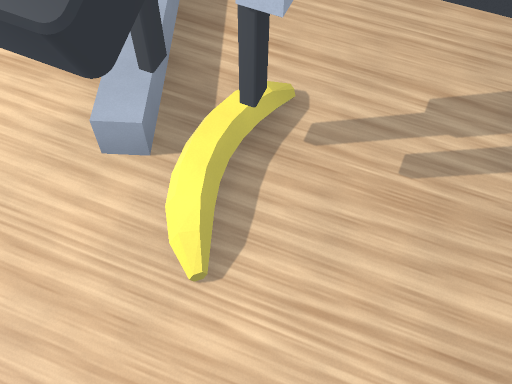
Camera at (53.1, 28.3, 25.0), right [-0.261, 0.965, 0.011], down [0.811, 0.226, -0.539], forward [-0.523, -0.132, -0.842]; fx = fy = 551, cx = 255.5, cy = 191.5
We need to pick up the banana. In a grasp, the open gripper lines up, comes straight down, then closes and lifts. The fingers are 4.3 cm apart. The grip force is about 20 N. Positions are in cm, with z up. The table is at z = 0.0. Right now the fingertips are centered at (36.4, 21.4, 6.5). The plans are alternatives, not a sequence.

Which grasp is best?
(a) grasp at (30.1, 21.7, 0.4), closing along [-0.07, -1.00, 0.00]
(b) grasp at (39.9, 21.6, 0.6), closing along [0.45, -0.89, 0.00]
(b)
